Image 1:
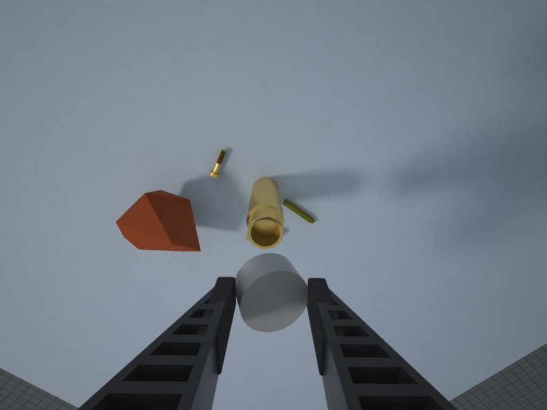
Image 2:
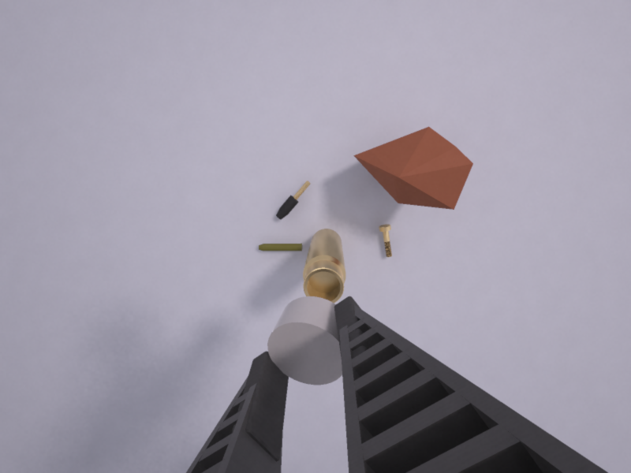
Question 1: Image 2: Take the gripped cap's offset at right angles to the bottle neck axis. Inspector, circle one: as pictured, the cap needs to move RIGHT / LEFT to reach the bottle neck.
Right
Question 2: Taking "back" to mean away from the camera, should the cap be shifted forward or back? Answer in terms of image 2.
back
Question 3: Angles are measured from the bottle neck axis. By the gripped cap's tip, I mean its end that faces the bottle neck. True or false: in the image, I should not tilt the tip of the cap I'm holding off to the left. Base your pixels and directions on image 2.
False
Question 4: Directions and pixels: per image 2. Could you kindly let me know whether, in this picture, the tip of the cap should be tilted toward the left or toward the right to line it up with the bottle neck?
The tip should be tilted toward the left.
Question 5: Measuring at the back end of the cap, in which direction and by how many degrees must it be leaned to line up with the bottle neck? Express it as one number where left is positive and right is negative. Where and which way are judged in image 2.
-10.2°
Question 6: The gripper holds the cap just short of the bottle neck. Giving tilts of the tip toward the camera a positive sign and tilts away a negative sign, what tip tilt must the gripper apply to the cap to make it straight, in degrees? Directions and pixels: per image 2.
-11.7°
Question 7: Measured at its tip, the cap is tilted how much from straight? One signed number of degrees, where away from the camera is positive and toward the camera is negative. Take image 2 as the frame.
-11.7°
